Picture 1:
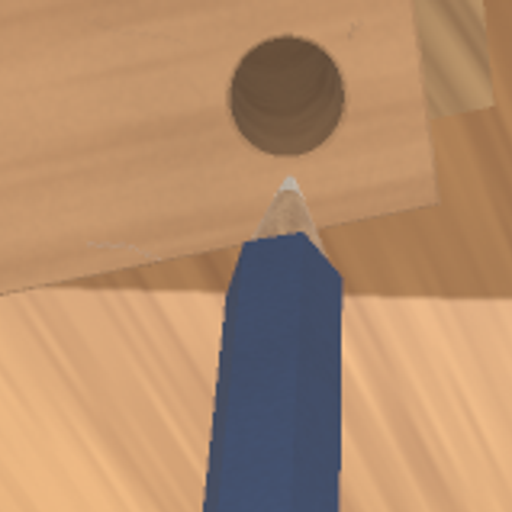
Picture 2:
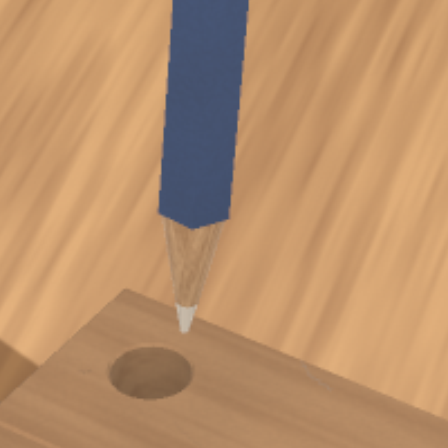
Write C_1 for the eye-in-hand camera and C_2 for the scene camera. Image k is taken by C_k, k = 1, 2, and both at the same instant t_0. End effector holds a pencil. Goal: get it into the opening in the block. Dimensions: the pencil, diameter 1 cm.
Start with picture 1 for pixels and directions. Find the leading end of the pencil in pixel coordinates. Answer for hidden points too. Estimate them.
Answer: (290, 181)
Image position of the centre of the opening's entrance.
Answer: (287, 100)
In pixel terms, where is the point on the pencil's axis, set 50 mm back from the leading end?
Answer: (273, 465)
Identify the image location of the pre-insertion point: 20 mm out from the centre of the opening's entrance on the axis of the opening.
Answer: (304, 190)
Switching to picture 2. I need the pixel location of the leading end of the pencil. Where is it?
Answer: (184, 330)
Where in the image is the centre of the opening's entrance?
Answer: (150, 370)
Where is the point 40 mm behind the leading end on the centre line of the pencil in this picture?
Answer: (204, 82)
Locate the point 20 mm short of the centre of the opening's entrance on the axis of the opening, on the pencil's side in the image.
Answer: (147, 245)
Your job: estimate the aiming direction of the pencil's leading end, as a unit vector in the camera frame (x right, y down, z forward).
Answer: [-0.06, 0.76, 0.65]
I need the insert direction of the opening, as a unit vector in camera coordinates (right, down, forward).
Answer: [0.02, 0.80, 0.60]
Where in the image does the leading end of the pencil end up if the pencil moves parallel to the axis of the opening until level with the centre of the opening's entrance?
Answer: (184, 348)
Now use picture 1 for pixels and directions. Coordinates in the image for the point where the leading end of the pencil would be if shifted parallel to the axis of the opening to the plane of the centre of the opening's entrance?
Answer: (287, 168)
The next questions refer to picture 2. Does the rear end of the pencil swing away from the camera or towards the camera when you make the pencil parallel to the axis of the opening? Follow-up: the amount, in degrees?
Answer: away, 3.7 deg
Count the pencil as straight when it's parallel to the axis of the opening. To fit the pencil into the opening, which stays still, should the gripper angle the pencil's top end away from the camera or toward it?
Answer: Angle the top end 3.7 degrees away from the camera.
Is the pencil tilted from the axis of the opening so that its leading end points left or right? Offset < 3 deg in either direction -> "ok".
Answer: left
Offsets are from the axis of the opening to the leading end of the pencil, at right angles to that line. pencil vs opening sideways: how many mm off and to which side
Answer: 4.4 mm, right
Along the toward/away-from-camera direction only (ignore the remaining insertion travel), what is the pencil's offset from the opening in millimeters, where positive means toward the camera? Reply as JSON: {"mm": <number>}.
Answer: {"mm": -4.3}
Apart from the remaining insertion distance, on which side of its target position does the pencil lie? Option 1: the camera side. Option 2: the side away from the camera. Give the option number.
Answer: 2
